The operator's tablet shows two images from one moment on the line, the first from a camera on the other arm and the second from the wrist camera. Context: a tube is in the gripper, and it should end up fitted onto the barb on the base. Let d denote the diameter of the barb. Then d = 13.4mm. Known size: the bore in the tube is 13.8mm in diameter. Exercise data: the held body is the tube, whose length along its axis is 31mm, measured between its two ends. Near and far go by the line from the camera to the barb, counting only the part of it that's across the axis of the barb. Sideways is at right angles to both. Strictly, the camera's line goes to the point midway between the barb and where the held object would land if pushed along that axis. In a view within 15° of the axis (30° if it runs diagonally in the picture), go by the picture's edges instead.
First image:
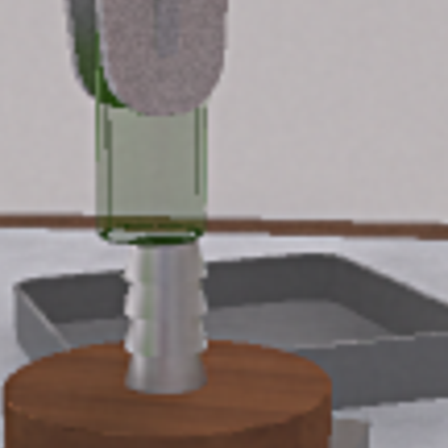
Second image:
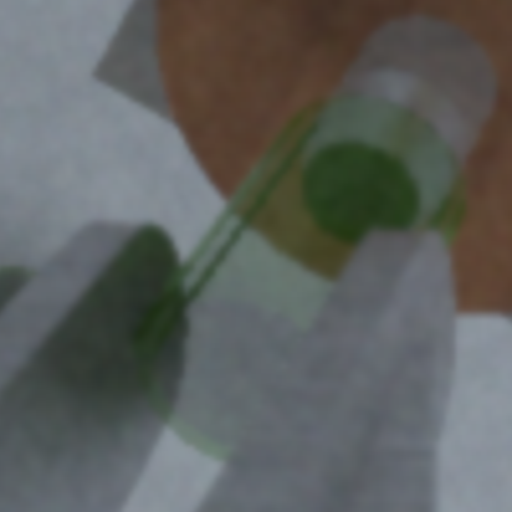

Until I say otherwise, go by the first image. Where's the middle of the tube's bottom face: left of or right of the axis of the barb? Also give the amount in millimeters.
2.0 mm left

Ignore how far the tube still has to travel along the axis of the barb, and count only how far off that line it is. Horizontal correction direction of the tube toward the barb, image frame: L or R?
R

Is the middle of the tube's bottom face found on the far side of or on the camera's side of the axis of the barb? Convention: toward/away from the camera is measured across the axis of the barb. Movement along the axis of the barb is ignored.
Far side

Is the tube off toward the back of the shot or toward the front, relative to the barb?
Toward the back
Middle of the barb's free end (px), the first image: (164, 239)
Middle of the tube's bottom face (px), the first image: (151, 234)
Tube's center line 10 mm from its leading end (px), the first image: (151, 170)
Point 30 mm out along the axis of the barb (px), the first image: (161, 39)
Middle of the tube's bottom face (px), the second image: (370, 181)
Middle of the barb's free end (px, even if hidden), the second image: (360, 194)
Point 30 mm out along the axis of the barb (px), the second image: (251, 381)
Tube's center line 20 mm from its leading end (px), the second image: (293, 302)
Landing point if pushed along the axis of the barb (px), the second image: (373, 177)
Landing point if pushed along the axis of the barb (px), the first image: (151, 239)

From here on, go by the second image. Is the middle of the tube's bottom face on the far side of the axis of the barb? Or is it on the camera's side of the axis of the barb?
Camera's side

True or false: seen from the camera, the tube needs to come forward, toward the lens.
False

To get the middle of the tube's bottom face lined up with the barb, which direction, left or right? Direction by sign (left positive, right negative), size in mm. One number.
0.2
